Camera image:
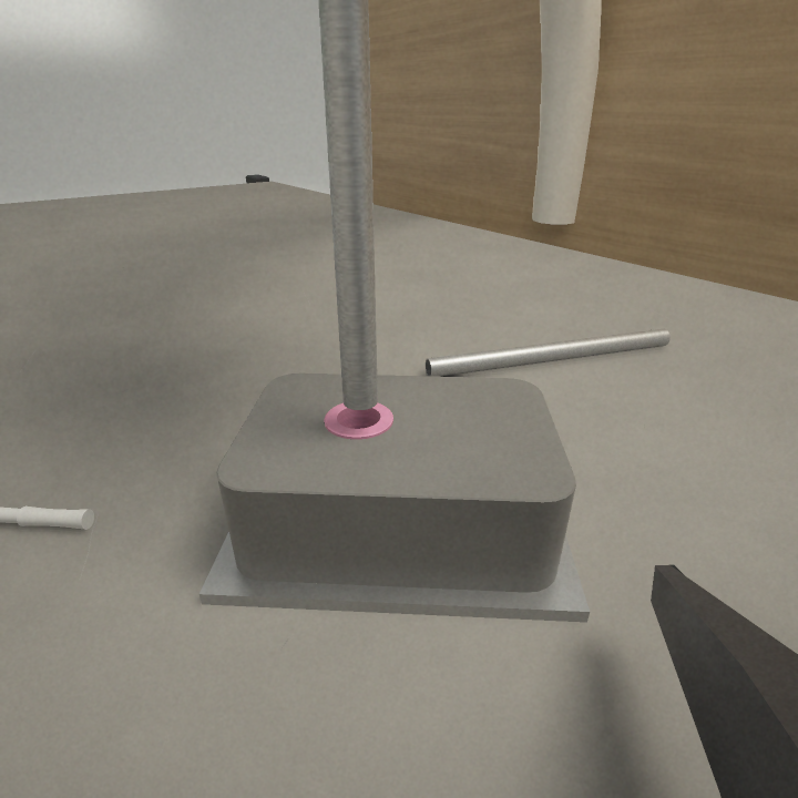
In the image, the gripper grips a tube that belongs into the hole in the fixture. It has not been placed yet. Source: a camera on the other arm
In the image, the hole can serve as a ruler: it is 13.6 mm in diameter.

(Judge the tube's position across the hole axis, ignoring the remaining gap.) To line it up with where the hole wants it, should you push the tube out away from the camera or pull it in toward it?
Push out

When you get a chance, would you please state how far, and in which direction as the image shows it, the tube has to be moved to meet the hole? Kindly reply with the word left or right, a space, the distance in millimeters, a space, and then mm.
left 0.7 mm
